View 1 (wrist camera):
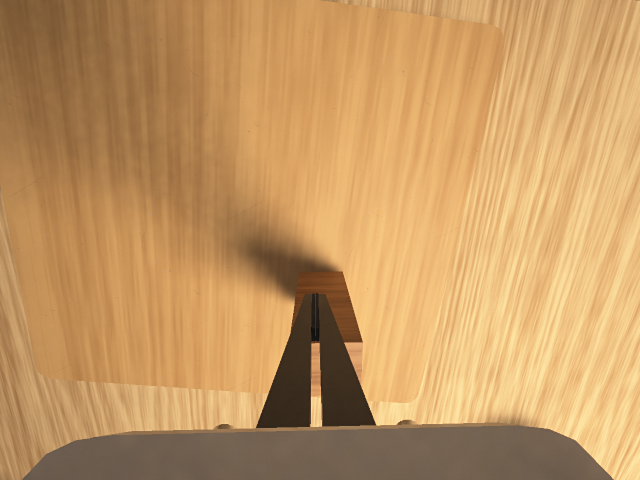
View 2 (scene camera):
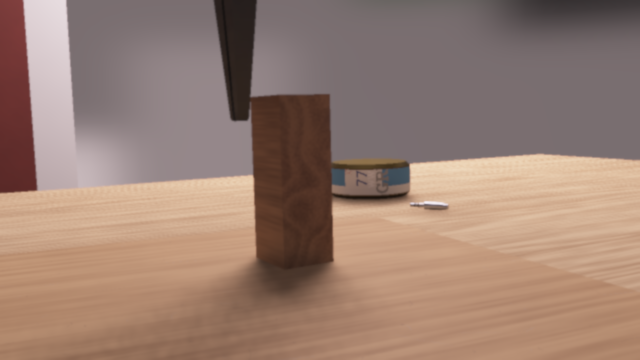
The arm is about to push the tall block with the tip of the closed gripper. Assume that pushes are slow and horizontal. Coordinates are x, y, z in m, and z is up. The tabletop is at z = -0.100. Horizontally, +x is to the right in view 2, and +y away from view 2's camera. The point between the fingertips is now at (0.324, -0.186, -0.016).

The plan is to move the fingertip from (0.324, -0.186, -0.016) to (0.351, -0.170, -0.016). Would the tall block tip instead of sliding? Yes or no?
Yes

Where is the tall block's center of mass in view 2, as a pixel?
(291, 178)
